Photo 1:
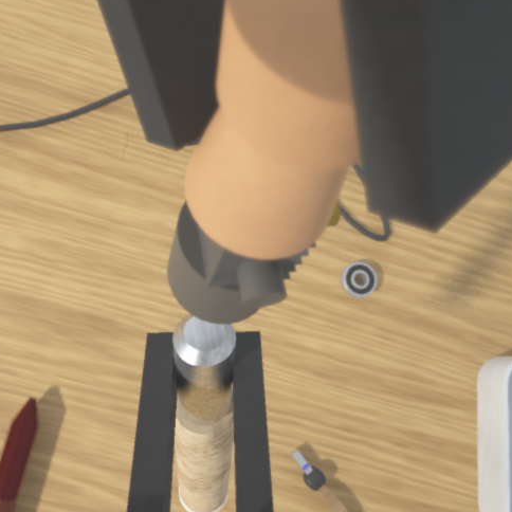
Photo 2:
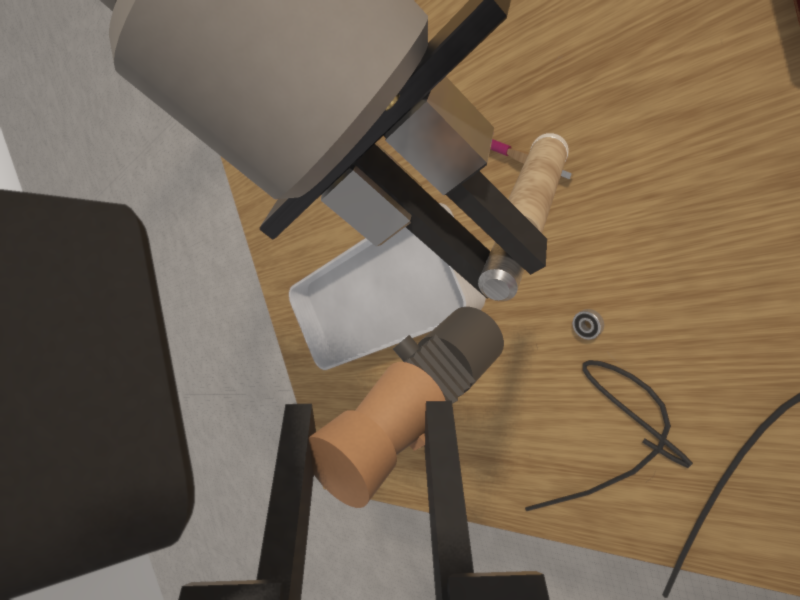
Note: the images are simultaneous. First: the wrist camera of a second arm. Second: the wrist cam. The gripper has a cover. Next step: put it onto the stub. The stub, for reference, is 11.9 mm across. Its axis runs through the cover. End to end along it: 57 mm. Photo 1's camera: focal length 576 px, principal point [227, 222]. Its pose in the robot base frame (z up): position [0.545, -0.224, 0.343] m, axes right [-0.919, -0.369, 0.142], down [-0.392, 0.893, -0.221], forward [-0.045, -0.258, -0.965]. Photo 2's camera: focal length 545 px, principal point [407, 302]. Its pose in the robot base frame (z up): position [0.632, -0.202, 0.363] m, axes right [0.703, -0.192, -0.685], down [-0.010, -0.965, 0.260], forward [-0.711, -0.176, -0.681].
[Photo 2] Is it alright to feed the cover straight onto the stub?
No. Swing the cover's back end 17° right, pivoting on its leading end. Move the cover 1 mm right and 3 mm to the near side. Then push it straight on.
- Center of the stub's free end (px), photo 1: [204, 332]
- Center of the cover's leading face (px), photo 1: [220, 272]
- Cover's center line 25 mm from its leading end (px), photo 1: [253, 203]
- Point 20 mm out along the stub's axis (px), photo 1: [204, 269]
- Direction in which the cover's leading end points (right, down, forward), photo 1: [-0.18, 0.43, 0.89]
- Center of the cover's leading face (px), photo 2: [476, 333]
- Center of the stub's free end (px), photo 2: [496, 289]
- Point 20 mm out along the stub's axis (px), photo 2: [479, 333]
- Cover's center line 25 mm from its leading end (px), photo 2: [424, 385]
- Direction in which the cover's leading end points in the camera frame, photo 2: [0.59, -0.46, 0.66]
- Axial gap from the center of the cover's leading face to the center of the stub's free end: 18 mm
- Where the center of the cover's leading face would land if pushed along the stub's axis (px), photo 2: [491, 294]
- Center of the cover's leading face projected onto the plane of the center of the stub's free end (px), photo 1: [218, 328]
